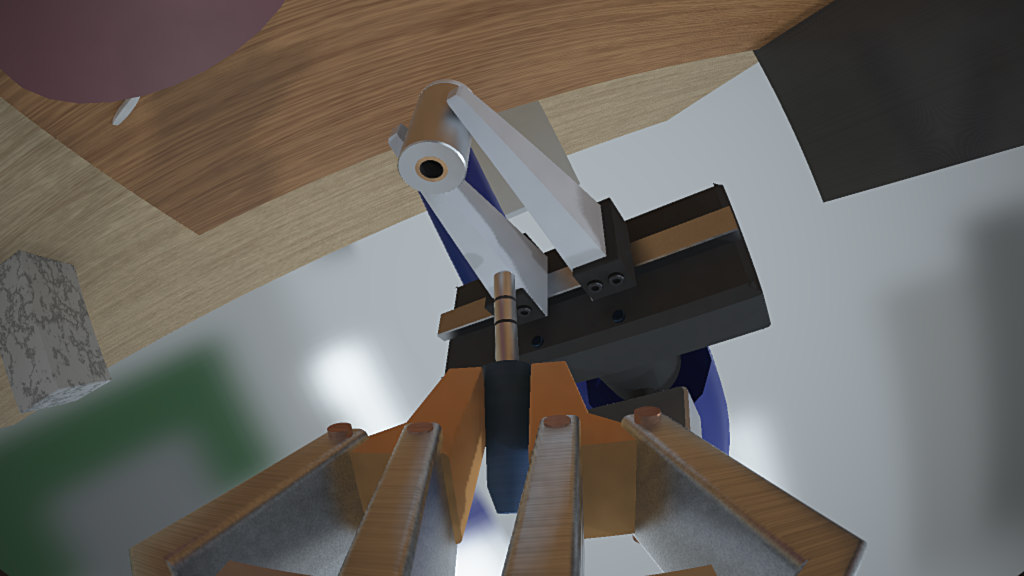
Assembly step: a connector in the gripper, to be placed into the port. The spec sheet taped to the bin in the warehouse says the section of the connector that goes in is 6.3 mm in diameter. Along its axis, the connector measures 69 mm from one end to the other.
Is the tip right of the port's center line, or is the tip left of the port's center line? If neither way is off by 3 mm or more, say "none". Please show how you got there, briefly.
Tip at [503, 274], port at [431, 169]
Gap along the axis ≈ 10.4 mm
Pushed straight in, it lands at [505, 248]
Its miss has a component of 82.5 px right
Scale that way ≈ 3.44 px/mm
Offset = 82.5 / 3.44 = 24.0 mm
=> Right
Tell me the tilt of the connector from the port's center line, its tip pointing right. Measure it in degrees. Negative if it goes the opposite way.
-5
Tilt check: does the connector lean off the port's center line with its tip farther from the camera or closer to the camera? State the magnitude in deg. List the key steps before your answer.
If it were straight, the connector would be seen about 52° from end-on
It's seen about 58° from end-on
Its back end leans 58 - 52 = 6° farther from the camera, so its tip points closer to the camera
=> Closer, 6°
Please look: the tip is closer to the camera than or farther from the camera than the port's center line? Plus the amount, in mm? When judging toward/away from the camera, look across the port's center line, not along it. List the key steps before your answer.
Tip at [503, 274], port at [431, 169]
Gap along the axis ≈ 10.4 mm
Pushed straight in, it lands at [505, 248]
Its miss has a component of 69.8 px farther from the camera
Scale that way ≈ 2.44 px/mm
Offset = 69.8 / 2.44 = 28.6 mm
=> Farther, 28.6 mm
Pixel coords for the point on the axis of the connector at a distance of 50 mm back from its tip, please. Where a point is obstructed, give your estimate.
[510, 440]
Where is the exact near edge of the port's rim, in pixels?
[431, 159]
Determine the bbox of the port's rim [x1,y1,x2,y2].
[419, 159, 443, 178]
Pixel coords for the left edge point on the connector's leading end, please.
[496, 273]
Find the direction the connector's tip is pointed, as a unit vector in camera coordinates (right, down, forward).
[-0.05, -0.86, 0.50]
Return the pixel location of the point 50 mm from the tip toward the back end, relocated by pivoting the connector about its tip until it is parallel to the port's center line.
[497, 435]
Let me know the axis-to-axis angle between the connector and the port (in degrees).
7°
